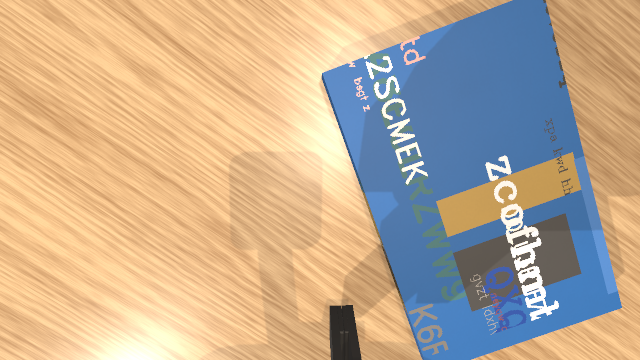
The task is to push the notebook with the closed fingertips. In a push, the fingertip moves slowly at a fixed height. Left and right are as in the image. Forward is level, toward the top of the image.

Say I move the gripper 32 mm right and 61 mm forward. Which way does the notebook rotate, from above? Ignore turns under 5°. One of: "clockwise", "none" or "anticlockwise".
clockwise

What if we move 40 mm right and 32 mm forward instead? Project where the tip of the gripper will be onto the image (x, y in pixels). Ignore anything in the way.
(438, 249)
